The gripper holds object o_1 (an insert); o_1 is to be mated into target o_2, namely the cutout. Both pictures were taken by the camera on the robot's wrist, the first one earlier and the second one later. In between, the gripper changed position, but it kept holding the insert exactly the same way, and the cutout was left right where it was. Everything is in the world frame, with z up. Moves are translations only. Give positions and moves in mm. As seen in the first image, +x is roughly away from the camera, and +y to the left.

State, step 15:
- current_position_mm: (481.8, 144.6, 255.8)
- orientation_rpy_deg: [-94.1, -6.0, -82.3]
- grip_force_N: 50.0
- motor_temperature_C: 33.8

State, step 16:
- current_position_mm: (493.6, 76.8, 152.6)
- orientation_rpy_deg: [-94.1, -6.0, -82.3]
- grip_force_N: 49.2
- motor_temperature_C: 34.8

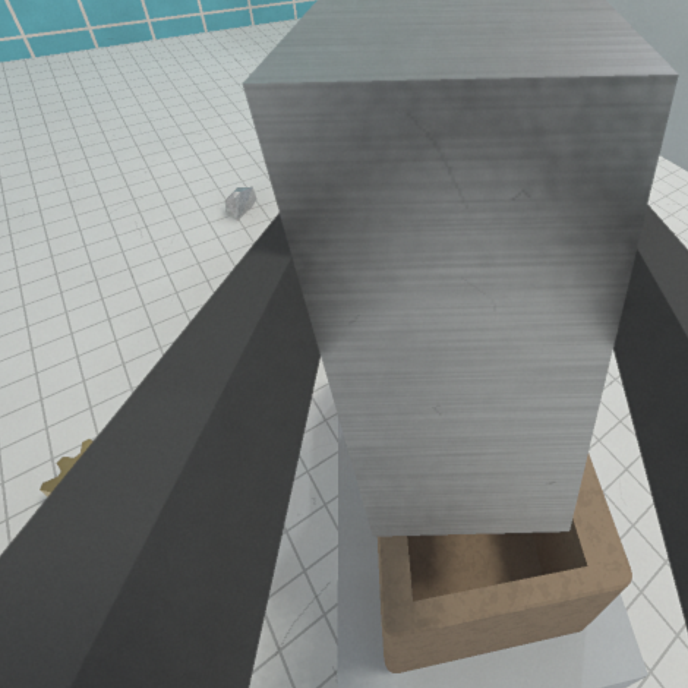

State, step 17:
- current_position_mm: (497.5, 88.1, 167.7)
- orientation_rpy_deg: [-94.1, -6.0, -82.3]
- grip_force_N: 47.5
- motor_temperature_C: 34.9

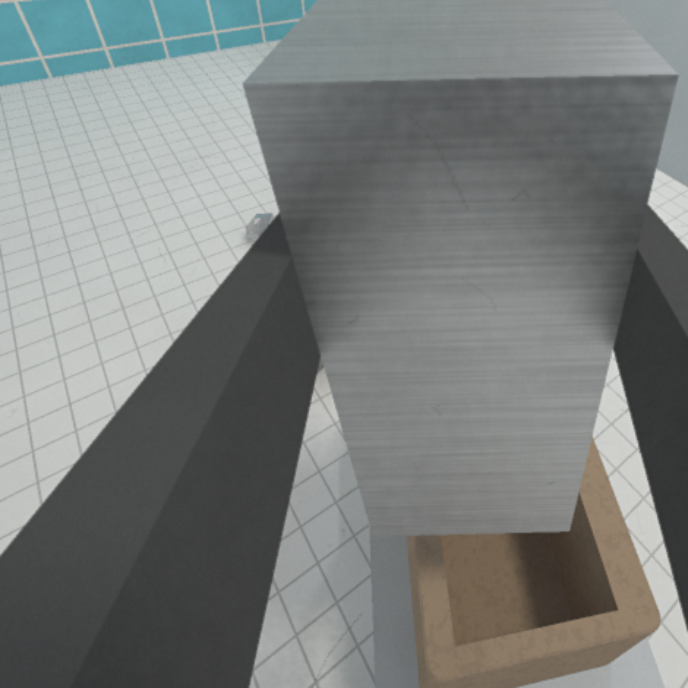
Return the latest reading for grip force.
47.5 N
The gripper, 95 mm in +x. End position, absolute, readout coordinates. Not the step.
(592.5, 88.1, 167.7)
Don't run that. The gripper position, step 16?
(493.6, 76.8, 152.6)
